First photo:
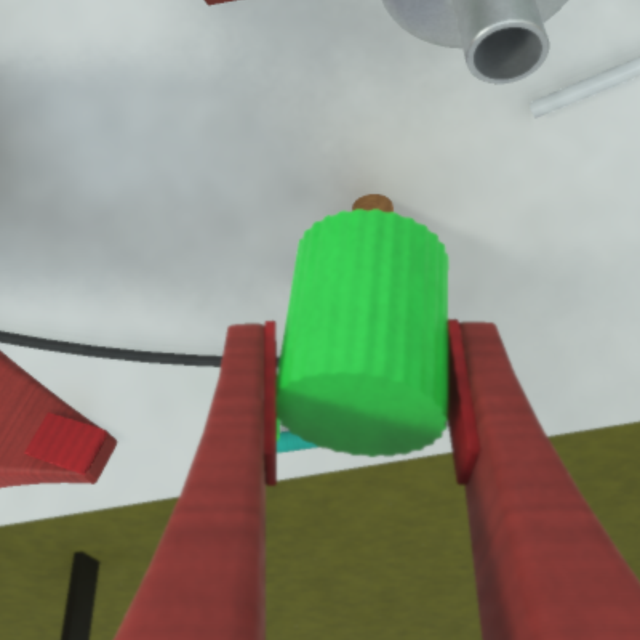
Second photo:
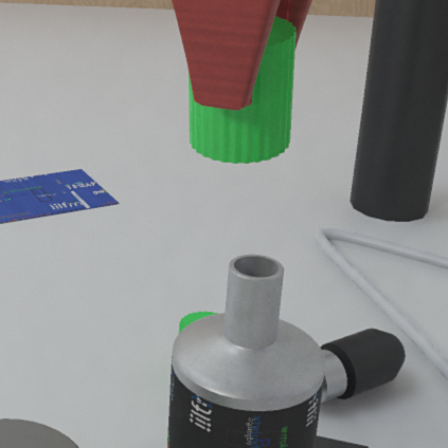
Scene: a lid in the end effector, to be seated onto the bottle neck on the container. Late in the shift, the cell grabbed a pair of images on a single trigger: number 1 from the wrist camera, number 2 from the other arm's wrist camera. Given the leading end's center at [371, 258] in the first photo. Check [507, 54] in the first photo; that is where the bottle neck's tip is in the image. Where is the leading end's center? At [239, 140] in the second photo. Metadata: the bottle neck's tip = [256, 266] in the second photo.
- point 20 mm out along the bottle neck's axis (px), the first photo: [532, 141]
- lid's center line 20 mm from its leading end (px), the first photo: [360, 395]
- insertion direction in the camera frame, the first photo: [0.00, -0.75, 0.67]
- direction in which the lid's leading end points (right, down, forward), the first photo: [0.15, -0.73, 0.67]
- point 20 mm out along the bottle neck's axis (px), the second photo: [263, 190]
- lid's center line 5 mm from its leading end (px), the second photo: [239, 117]
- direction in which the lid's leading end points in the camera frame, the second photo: [0.04, 0.86, 0.51]
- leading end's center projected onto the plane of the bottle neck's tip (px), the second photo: [225, 315]
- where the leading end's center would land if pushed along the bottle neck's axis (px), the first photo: [353, 59]
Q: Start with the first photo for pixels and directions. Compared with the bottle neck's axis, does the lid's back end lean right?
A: no
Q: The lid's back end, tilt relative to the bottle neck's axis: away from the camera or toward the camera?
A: toward
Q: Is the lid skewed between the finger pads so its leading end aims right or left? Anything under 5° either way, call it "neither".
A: right
